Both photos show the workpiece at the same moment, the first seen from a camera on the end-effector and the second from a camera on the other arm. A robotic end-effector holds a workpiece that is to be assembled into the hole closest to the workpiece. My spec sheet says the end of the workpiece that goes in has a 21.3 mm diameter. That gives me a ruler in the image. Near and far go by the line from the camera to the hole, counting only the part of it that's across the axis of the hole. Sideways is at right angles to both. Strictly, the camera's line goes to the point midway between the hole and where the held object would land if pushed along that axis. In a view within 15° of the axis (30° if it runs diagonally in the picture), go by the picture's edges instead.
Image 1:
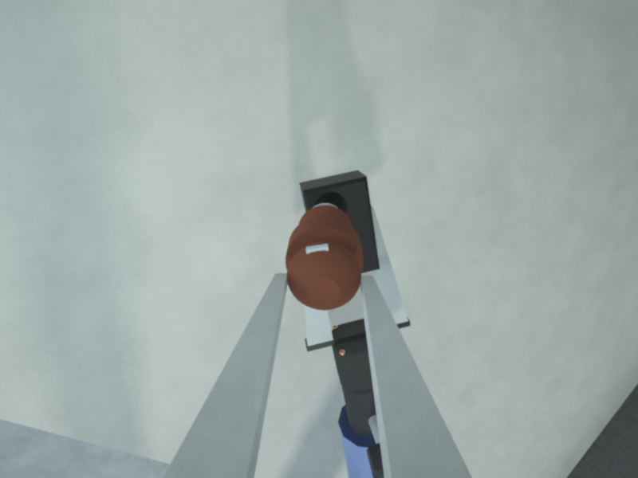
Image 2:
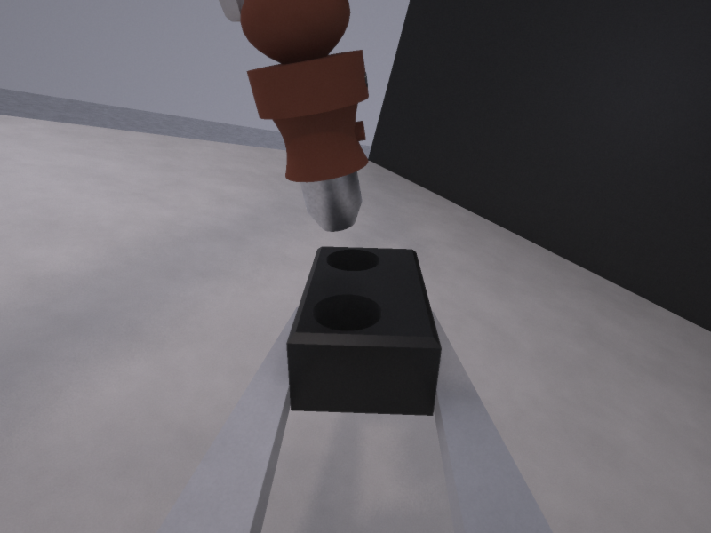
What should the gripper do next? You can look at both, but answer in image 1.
Tilt the workpiece's tail end 11° right, pivoting on its tip. Shift the workpiece 5.2 mm right and 3.2 mm farther from the camera. Then guide it straight in.
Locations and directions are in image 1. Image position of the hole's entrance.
(331, 207)
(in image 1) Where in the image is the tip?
(325, 214)
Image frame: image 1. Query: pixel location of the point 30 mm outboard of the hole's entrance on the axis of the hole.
(339, 221)
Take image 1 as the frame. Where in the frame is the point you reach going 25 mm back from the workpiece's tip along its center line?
(325, 232)
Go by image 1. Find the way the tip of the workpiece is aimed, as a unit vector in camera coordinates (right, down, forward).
[0.01, -0.46, 0.89]
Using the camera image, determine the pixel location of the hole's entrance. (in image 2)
(353, 259)
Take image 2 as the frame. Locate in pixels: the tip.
(338, 224)
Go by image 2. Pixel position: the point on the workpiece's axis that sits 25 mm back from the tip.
(325, 160)
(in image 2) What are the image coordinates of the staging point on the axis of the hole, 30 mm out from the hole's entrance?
(354, 185)
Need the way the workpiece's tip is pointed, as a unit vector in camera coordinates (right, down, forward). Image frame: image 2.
[0.16, 0.86, 0.48]
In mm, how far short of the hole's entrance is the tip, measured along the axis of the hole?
14.3 mm
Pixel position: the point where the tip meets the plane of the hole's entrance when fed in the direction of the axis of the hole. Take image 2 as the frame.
(338, 257)
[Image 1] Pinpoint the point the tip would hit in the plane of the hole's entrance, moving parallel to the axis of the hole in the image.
(322, 207)
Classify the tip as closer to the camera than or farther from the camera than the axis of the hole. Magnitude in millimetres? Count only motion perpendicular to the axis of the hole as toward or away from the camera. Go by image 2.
1.8 mm farther
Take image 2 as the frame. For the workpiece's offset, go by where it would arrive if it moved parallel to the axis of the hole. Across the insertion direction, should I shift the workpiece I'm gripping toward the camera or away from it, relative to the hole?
I should shift it toward the camera.
